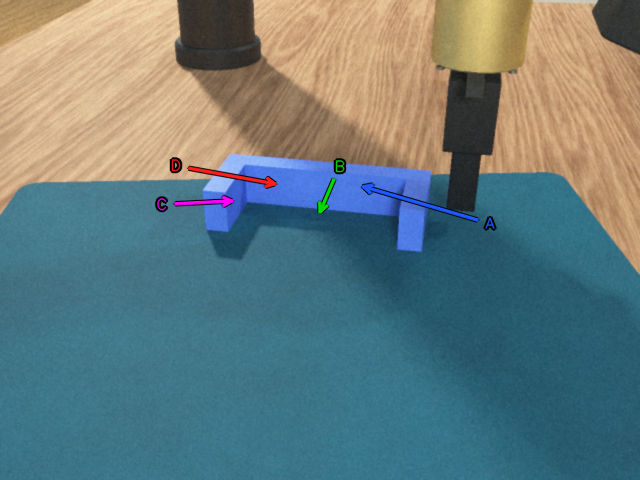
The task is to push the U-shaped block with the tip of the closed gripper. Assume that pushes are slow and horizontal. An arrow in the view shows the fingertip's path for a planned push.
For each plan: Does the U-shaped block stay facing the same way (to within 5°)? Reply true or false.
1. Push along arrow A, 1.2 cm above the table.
false
